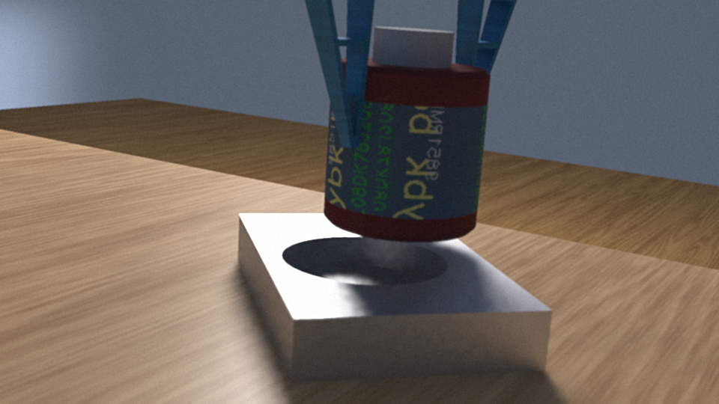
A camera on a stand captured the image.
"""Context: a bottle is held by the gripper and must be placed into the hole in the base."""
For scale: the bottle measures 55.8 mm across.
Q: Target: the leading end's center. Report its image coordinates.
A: (399, 223)

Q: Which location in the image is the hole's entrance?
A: (364, 258)

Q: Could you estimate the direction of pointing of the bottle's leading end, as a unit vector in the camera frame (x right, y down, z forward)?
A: [-0.07, 0.97, 0.22]

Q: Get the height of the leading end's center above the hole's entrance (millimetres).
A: 8.3

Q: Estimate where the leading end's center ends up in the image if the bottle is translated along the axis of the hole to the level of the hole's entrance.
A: (397, 244)

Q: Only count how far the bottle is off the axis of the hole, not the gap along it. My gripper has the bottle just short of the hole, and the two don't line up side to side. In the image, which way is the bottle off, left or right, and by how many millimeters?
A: Right, 11.3 mm

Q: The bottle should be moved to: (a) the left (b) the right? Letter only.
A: a

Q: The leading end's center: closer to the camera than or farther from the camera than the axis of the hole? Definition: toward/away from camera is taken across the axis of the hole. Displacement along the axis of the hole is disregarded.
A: farther

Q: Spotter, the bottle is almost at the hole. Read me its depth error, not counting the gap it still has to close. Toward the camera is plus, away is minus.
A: -20.8 mm

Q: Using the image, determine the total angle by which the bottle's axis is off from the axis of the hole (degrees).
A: 0
